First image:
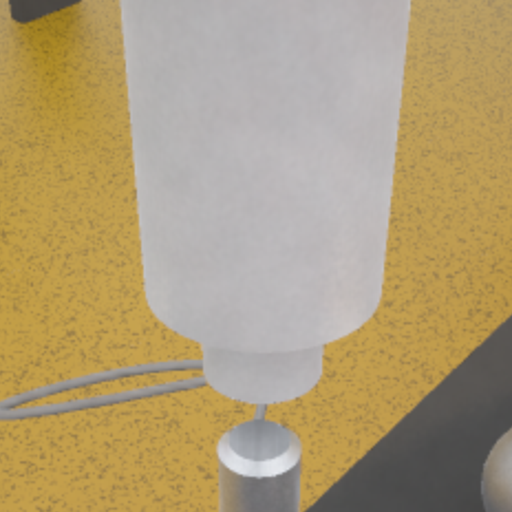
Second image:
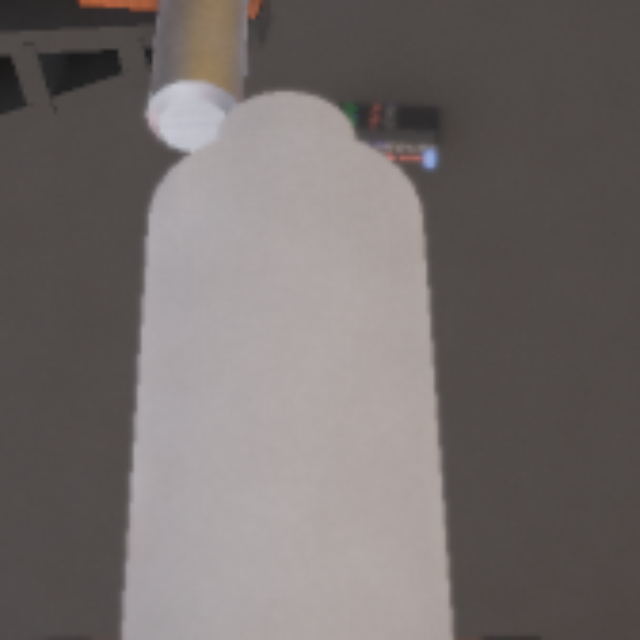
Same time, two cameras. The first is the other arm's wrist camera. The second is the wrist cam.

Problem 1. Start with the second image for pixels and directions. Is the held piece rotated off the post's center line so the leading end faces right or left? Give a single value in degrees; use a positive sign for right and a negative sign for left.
-1

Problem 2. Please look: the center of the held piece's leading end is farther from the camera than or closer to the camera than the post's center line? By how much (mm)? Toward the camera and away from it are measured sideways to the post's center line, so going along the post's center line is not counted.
closer, 1 mm

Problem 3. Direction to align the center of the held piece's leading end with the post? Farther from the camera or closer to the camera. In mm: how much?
farther, 1 mm
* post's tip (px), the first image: (259, 439)
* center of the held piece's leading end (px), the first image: (262, 369)
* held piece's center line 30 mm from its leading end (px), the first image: (264, 106)
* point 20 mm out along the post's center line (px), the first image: (259, 280)
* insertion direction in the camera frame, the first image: [0.00, 0.75, 0.66]
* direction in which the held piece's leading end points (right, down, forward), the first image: [0.00, 0.76, 0.65]
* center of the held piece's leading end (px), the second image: (285, 143)
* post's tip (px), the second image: (194, 126)
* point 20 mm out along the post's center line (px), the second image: (181, 281)
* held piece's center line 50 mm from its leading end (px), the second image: (287, 599)
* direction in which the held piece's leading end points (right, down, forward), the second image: [-0.01, -0.81, 0.59]
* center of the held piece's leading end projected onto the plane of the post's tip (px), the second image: (286, 122)
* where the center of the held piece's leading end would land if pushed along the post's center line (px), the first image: (262, 388)
